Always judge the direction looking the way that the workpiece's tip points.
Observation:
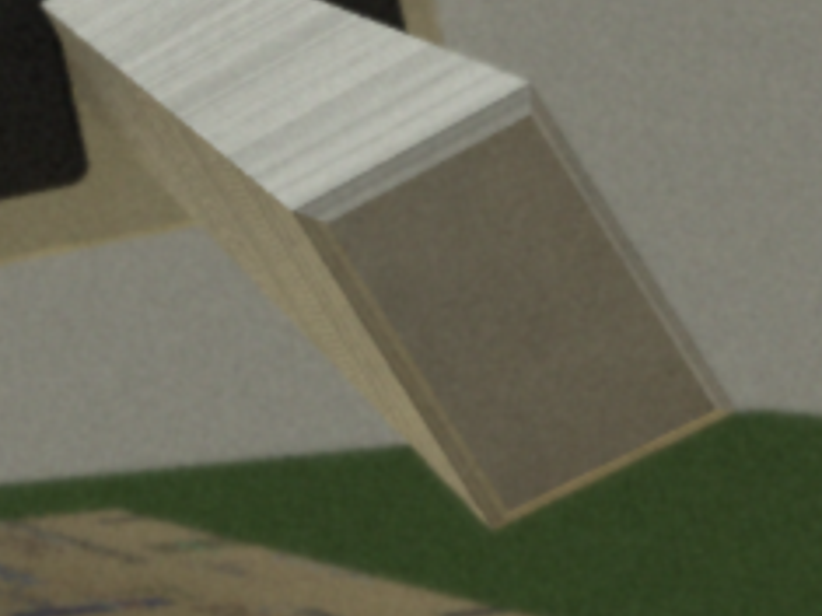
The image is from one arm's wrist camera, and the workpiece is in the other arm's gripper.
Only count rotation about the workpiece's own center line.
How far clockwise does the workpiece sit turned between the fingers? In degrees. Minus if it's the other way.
19

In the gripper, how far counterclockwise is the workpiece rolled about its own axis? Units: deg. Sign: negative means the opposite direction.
-19
